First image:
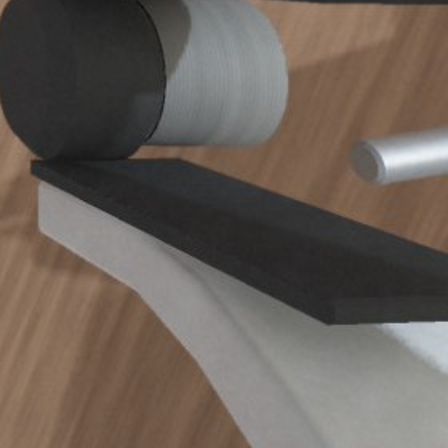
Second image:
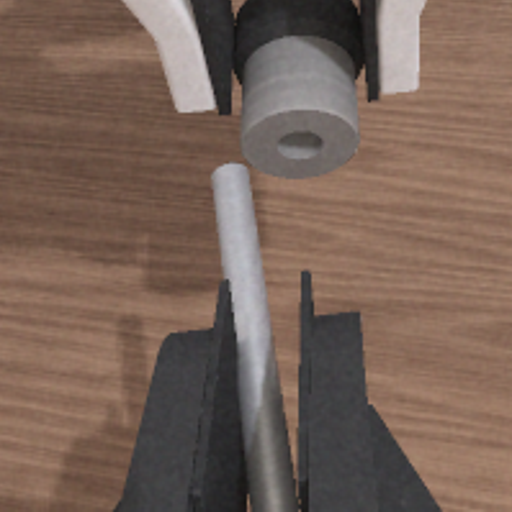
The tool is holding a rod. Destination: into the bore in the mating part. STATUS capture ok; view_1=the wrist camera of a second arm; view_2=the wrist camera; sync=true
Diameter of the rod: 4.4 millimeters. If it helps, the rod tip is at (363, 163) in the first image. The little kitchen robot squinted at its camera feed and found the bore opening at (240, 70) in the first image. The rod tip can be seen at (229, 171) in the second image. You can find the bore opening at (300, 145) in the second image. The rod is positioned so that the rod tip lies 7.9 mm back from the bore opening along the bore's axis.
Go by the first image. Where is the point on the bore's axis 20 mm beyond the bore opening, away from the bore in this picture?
(422, 73)
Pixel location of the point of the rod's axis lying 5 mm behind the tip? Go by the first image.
(409, 155)
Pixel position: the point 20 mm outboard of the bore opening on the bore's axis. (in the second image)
(302, 287)
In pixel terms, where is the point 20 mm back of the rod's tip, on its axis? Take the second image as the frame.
(251, 334)
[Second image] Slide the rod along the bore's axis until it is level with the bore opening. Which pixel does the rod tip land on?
(232, 118)
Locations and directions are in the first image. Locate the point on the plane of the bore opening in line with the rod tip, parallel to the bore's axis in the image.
(285, 162)
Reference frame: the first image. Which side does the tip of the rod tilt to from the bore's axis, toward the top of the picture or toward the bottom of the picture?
down
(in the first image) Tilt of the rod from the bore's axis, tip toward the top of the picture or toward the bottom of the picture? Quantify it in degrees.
9° down
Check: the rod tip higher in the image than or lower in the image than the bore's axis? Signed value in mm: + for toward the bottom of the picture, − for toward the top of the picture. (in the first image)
9.2
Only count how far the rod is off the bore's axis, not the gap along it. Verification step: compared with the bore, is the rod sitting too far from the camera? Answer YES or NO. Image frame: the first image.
NO
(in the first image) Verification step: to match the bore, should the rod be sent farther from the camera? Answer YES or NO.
YES
